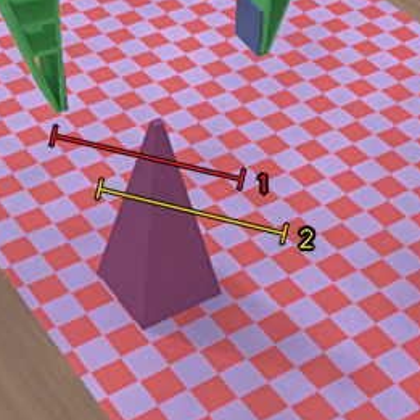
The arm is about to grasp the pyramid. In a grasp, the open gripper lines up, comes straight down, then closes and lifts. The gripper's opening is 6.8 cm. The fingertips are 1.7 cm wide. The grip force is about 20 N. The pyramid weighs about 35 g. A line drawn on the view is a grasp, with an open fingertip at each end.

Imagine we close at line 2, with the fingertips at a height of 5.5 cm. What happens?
A finger catches its edge, and pushes it aside.
